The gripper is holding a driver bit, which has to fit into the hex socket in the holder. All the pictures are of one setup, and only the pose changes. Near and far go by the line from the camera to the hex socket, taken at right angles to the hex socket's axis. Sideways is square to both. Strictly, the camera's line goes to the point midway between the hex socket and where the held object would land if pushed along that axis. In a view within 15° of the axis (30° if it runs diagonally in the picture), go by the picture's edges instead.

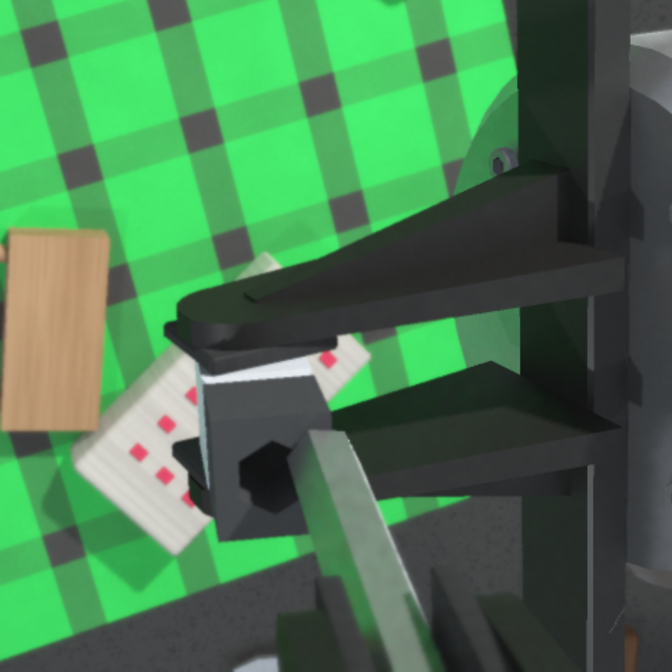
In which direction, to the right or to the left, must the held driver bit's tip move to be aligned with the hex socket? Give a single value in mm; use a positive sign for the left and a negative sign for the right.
5.0
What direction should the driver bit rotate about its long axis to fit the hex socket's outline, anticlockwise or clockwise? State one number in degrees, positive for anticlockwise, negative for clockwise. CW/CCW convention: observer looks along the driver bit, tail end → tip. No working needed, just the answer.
-22
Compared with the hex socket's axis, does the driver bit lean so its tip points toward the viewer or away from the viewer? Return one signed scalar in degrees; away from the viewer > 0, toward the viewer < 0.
-3

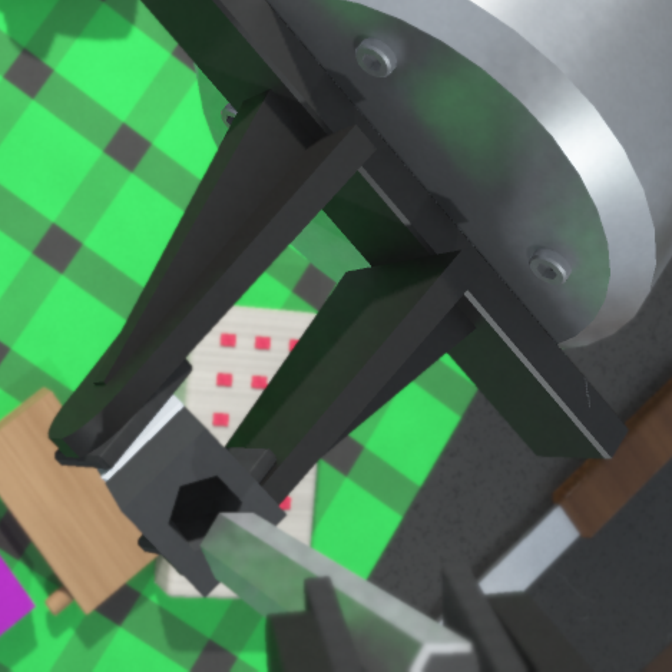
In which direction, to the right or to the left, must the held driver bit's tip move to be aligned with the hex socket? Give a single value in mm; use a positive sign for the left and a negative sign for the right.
1.5
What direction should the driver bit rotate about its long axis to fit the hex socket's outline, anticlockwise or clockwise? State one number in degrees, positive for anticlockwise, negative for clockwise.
18
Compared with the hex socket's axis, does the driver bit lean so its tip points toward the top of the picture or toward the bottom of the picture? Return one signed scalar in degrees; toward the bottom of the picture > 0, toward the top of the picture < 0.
5

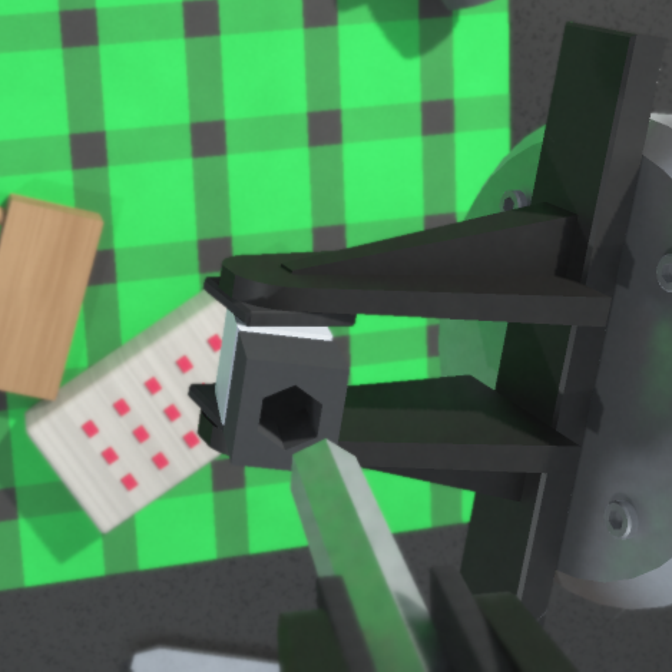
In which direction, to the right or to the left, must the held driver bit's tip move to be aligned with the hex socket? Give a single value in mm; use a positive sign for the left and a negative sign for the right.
1.2
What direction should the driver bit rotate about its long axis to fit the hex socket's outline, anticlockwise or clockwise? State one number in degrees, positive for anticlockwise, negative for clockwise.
-4
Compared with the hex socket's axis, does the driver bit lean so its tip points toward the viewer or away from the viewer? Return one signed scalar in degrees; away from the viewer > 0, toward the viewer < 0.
0

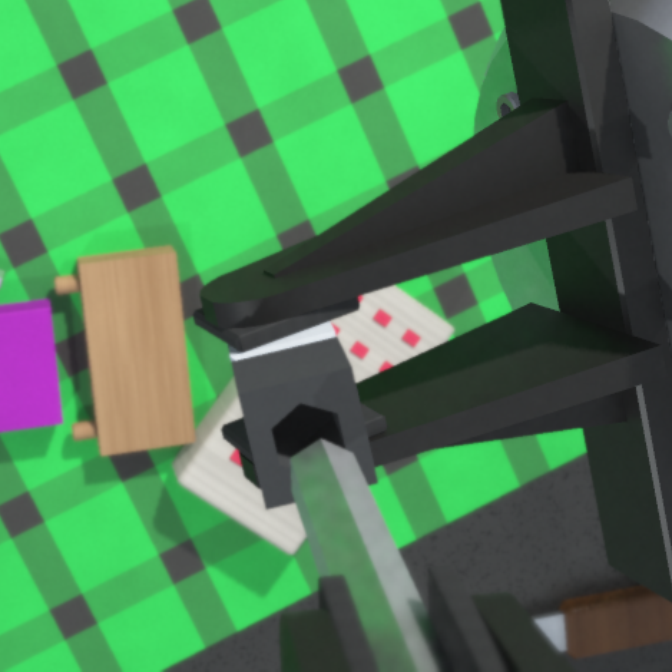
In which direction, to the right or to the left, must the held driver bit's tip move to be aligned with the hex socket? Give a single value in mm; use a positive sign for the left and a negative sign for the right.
0.2
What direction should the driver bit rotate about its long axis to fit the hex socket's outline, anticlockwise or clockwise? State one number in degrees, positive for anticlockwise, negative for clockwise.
10
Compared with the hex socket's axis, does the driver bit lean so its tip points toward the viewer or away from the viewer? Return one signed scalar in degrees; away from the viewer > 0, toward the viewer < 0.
-2

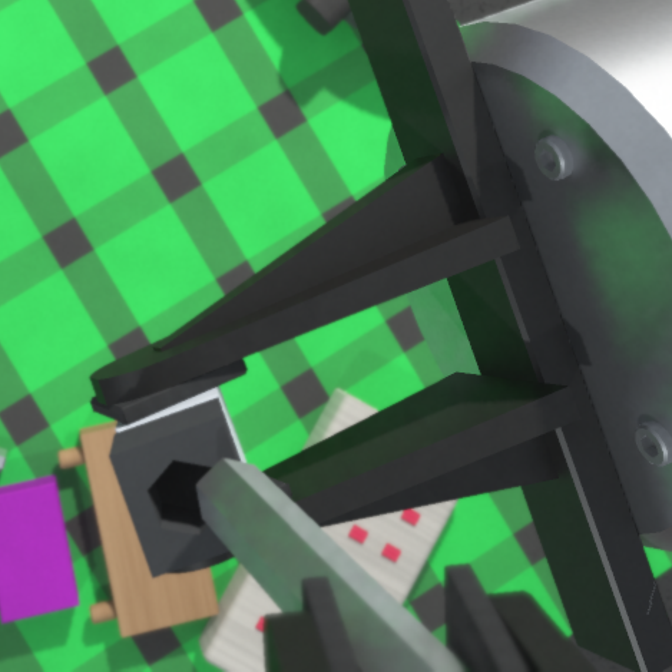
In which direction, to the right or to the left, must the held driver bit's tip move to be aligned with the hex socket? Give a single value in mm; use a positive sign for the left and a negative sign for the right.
3.9
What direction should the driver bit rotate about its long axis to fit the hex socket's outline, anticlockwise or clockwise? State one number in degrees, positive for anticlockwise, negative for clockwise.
7
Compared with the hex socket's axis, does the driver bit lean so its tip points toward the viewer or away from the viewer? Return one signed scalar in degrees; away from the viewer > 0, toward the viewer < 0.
-10

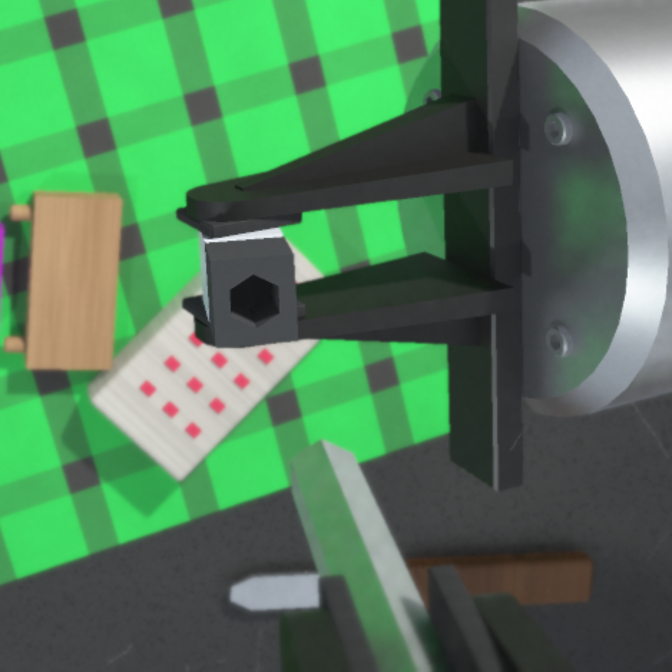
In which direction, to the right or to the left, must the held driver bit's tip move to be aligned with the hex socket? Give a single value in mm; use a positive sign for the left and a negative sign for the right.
0.0
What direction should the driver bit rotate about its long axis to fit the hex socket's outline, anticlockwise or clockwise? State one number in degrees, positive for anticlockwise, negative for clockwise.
0
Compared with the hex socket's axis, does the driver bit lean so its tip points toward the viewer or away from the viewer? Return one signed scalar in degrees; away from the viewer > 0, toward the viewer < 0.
0

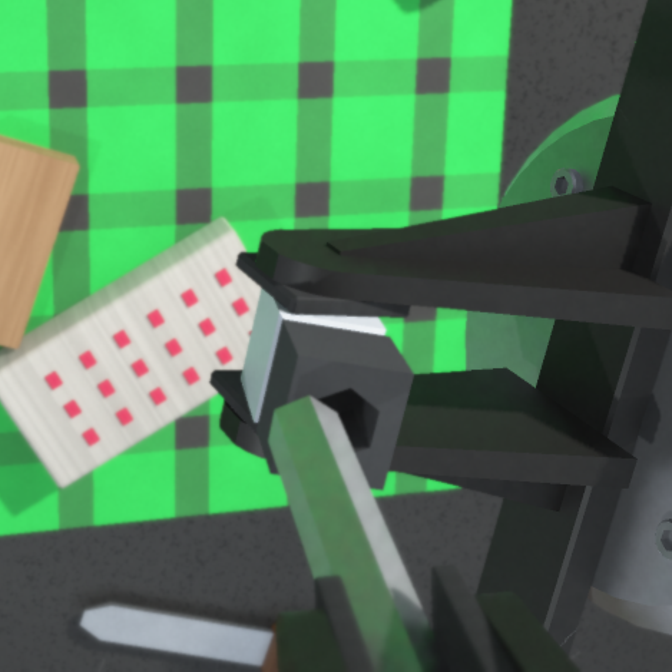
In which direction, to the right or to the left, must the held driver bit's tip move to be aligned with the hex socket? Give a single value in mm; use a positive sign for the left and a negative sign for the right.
-3.5
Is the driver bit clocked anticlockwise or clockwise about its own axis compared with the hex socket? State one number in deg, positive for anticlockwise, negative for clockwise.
4
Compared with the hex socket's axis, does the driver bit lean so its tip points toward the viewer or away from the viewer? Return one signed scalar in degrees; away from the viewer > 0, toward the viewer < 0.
-8

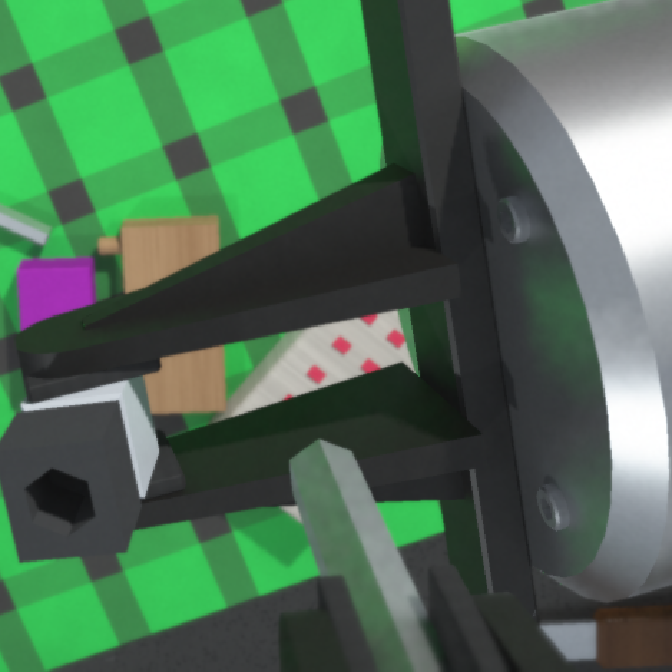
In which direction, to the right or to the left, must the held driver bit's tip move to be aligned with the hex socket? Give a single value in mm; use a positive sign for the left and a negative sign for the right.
24.2
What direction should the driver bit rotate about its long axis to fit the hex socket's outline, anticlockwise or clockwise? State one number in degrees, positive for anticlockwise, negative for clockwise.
4
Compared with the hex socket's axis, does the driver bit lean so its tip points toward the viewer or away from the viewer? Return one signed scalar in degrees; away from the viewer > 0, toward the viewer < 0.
5
